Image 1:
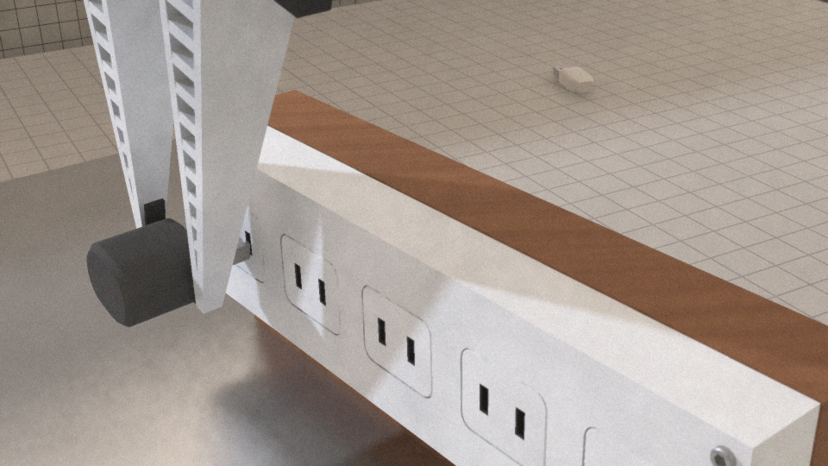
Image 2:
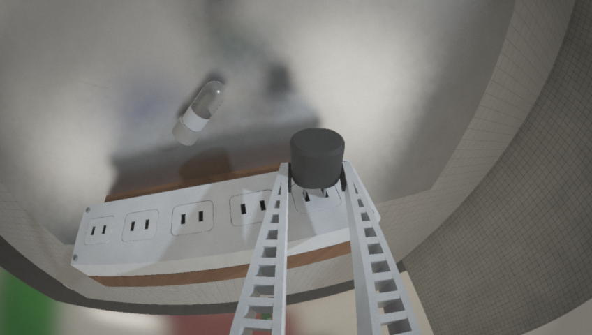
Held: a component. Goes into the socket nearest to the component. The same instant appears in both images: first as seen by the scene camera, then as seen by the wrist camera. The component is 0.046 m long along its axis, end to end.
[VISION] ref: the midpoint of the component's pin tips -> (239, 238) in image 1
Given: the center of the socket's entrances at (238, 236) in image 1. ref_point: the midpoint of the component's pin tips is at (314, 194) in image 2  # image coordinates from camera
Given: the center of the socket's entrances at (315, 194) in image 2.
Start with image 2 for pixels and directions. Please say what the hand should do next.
Roll the component 14.1° anticlockwise, as seen from its rear end. Shift the component 0.9 mm to the right. Then slide it straight in.

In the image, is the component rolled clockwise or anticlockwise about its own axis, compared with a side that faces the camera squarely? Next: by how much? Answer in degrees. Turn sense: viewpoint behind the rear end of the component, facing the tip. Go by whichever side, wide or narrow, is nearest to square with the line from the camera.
anticlockwise, 6.1°
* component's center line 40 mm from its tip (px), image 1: (124, 280)
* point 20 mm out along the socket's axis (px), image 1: (182, 255)
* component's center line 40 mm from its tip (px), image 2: (317, 148)
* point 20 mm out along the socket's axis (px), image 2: (317, 174)
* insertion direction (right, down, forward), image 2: [0.02, 0.69, 0.72]
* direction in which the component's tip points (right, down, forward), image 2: [0.04, 0.70, 0.71]
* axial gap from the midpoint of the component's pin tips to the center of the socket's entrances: 0.3 mm
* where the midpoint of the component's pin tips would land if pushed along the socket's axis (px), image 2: (314, 194)
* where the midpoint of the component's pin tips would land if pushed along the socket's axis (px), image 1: (239, 238)
